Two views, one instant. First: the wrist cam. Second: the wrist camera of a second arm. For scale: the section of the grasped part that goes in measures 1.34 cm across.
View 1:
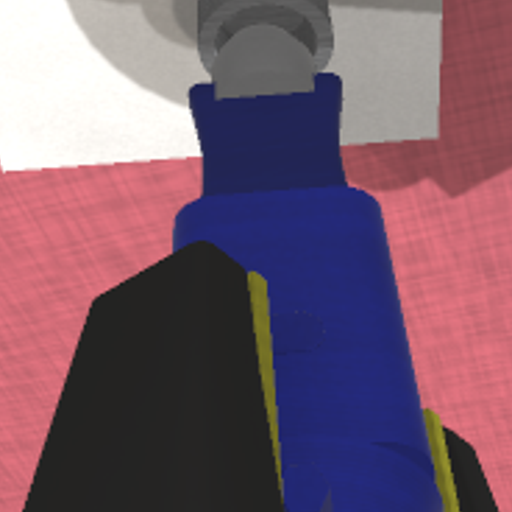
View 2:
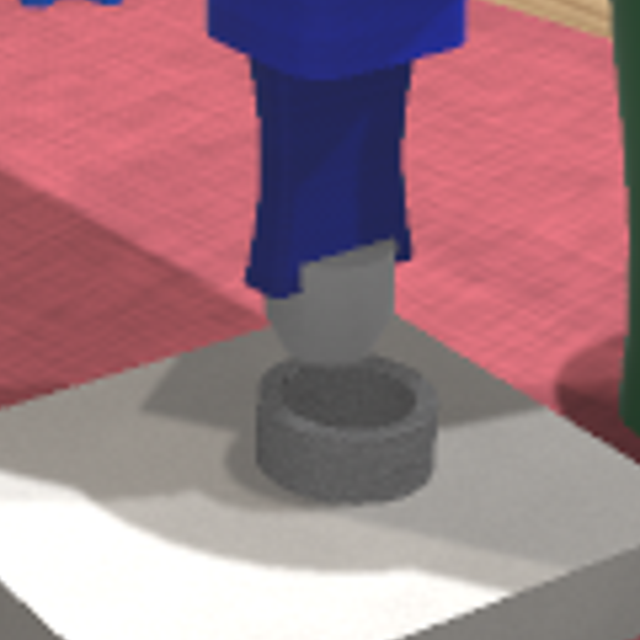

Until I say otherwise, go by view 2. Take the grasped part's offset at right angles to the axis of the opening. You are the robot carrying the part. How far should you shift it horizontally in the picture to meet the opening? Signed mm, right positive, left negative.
+2.4 mm
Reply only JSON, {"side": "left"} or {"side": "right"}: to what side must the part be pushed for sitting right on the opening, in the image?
{"side": "right"}
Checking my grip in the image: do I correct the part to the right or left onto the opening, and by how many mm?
Right, 2.4 mm
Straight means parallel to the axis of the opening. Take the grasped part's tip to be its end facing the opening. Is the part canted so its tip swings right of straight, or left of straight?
Right
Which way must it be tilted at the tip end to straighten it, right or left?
left
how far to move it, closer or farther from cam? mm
closer, 1.8 mm
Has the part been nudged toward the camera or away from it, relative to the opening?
Away from it
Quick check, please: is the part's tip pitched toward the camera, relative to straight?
Yes
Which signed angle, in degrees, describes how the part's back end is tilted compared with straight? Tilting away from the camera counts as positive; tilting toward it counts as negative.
+2°
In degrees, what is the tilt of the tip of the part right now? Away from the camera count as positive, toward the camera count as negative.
-2°
